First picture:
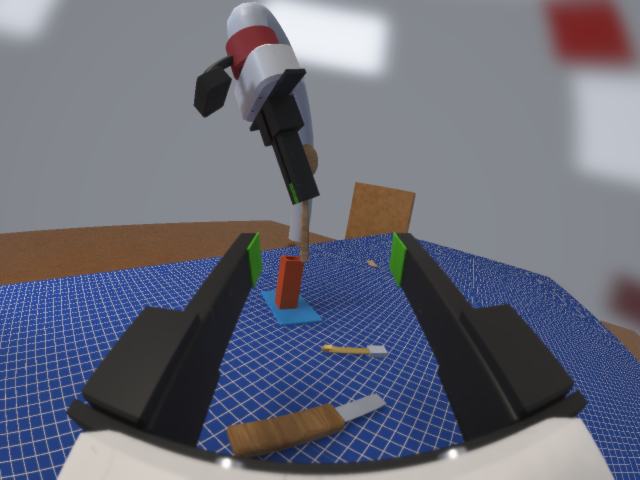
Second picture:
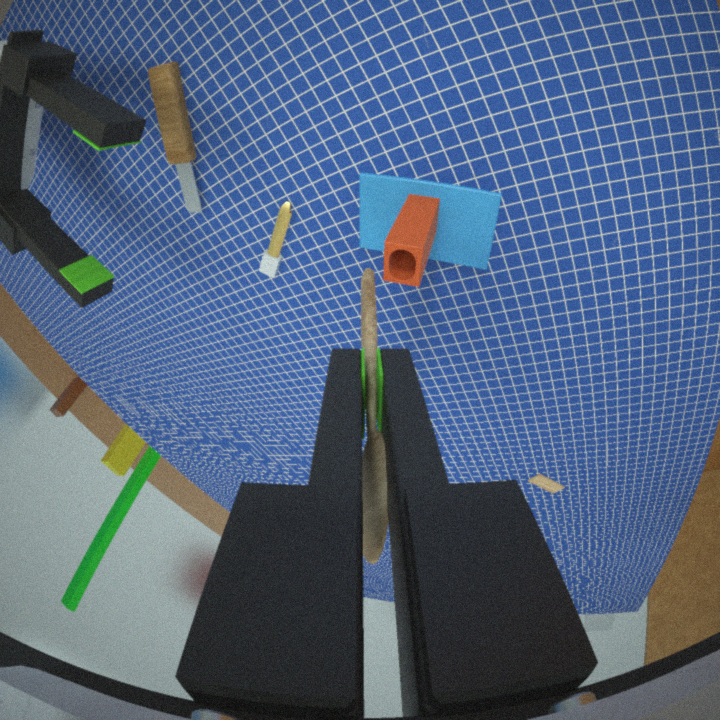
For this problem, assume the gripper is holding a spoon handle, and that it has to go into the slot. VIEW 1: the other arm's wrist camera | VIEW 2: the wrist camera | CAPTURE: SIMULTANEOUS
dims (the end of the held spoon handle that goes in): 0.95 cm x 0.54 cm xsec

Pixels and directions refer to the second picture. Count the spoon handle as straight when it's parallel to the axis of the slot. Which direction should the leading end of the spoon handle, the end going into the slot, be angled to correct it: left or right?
right

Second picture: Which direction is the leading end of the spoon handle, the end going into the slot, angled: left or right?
left

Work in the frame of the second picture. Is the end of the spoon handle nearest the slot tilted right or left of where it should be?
left

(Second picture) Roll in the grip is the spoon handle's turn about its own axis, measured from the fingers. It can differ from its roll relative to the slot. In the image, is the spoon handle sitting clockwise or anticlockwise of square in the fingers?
clockwise

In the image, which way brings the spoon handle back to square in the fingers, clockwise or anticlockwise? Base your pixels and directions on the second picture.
anticlockwise

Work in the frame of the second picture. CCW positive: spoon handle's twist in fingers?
-14°

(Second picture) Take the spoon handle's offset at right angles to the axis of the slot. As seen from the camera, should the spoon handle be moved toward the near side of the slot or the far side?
near

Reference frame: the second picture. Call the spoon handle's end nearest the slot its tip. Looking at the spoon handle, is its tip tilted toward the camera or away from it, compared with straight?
away

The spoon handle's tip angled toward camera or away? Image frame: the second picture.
away

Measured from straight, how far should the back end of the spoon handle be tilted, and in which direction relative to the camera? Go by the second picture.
7°, away from the camera

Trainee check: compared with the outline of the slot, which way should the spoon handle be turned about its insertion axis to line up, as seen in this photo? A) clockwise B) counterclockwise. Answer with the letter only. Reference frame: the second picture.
B

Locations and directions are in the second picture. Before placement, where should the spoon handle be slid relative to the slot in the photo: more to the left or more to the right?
It should be slid more to the right.

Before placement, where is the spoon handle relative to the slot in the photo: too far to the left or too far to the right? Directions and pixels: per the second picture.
It's too far to the left.
